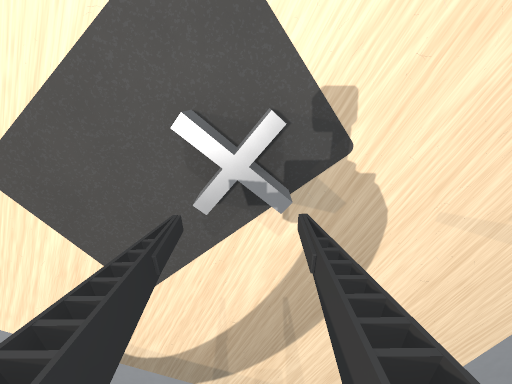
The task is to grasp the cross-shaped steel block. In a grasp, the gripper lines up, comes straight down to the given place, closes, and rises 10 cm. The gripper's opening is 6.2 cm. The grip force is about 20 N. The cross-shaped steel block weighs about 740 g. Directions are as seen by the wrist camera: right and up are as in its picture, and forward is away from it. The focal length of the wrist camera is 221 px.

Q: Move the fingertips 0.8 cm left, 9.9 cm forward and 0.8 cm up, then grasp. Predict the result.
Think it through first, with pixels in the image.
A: Open fingertips: (207, 200) and (270, 199)
Their height above the table: 1.2 cm
Way in: a finger hits the cross-shaped steel block at (272, 207).
Answer: A finger hits the cross-shaped steel block on the way in.
